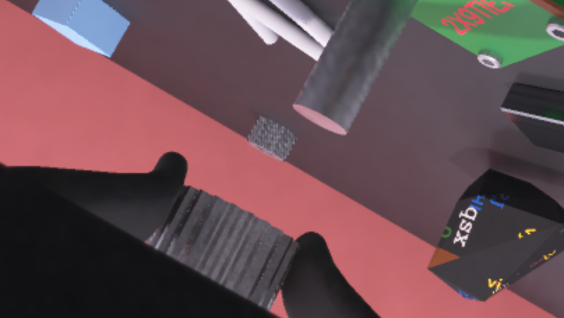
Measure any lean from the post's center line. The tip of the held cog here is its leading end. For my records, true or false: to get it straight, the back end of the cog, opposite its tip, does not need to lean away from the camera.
False
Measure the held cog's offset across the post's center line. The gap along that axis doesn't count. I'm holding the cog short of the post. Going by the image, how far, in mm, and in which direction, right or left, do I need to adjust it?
6 mm, right
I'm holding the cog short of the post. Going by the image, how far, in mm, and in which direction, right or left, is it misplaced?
6 mm, left
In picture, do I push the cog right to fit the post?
Yes
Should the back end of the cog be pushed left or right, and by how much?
Left, 2°
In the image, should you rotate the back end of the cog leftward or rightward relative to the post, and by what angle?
Leftward, 2°
